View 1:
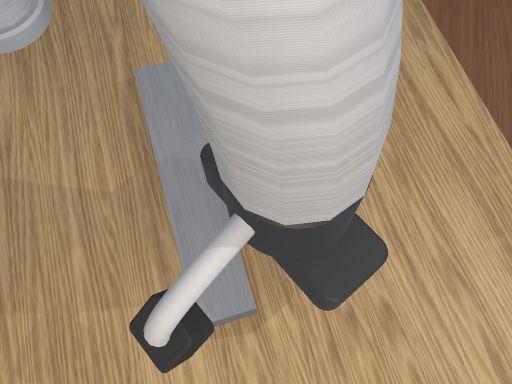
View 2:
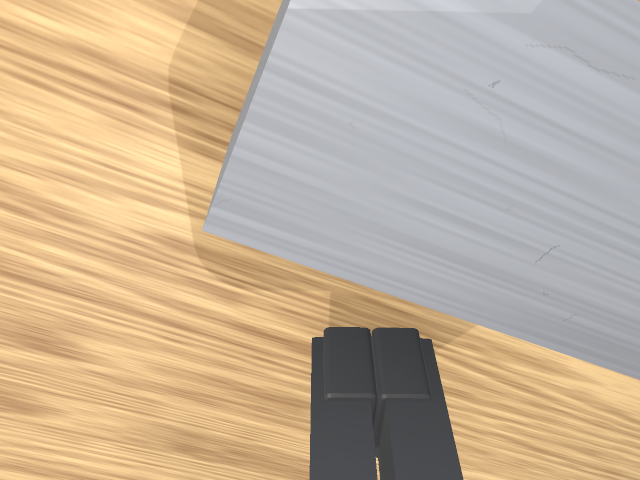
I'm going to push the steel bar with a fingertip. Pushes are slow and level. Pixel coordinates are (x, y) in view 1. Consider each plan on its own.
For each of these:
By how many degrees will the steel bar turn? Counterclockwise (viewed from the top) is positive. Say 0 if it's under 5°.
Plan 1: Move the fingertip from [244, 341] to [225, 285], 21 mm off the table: 0
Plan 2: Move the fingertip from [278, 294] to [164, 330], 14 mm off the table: -29
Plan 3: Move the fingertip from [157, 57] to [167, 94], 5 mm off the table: 0
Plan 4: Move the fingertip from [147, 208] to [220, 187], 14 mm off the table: 26
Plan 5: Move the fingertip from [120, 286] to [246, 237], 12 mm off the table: 28
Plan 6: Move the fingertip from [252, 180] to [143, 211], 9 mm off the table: -33
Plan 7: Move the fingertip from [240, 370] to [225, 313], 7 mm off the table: 0
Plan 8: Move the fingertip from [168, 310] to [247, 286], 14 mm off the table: 20
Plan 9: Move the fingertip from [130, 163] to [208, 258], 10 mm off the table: 12
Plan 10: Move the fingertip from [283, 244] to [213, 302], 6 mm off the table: -17
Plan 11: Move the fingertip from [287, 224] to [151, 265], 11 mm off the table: -35
